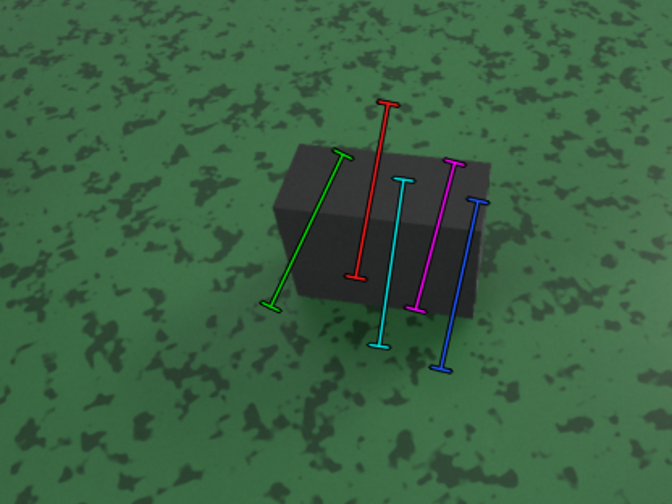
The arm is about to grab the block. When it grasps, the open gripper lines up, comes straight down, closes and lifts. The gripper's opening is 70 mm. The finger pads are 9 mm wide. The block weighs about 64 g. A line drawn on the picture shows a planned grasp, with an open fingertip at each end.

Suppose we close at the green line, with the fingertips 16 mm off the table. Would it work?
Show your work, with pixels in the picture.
Open fingertips: (270, 306) and (342, 154)
Way in: clear.
The fingers overlap it by 27 mm from their tips.
Width at the pads: 26 mm
Once gripped, the pads press on it head-on.
Weight: about 64 g
Center of mass: (388, 233), 29 mm horizontally from the middle of where it's gripped
The pads can hold that.
Answer: Yes
